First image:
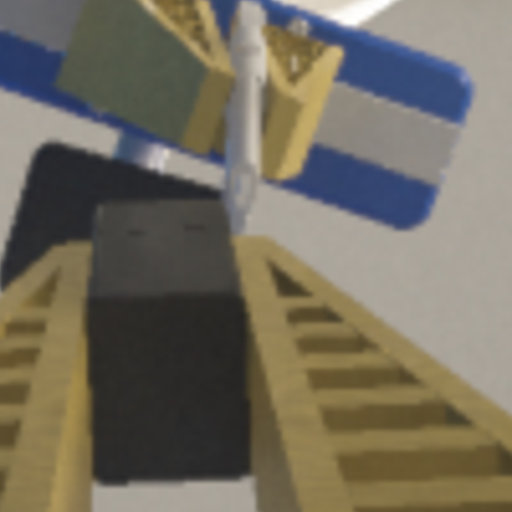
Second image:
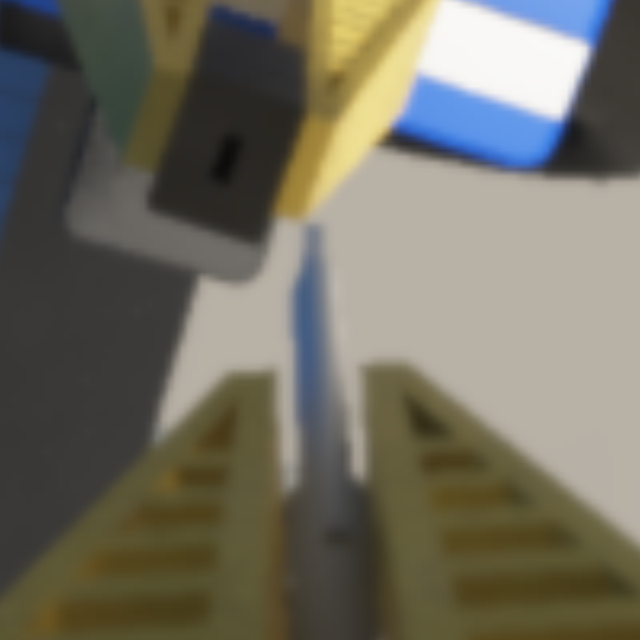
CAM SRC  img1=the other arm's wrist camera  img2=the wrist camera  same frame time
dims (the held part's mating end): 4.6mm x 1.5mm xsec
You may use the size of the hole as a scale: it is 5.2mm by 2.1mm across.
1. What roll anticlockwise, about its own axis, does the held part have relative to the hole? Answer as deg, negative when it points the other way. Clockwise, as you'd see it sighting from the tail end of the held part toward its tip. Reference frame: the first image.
+13
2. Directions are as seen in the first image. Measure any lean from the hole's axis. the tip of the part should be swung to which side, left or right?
right
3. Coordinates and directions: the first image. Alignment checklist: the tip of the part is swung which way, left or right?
left
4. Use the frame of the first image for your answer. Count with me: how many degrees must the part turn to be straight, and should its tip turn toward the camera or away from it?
10 degrees, toward the camera.
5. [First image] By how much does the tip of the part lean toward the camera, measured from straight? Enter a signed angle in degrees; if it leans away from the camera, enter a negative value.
-10°
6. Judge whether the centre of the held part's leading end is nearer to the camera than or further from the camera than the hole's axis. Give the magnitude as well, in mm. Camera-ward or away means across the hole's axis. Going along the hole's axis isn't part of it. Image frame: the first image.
further, 2.0 mm
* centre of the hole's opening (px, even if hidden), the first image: (164, 278)
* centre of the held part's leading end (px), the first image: (238, 224)
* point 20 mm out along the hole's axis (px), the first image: (161, 222)
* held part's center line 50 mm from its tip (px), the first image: (245, 71)
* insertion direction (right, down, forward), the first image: [0.01, 0.13, -0.99]
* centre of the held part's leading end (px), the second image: (311, 243)
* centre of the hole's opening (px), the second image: (226, 159)
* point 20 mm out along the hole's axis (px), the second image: (217, 219)
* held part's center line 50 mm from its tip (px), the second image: (333, 622)
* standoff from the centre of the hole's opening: 21.7 mm
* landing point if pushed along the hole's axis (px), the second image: (310, 175)
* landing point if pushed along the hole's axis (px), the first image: (253, 286)
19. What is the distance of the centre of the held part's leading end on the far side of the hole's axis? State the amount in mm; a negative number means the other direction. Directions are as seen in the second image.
+1.1
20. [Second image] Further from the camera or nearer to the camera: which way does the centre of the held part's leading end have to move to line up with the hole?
nearer
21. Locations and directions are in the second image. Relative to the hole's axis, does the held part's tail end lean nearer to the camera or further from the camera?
further
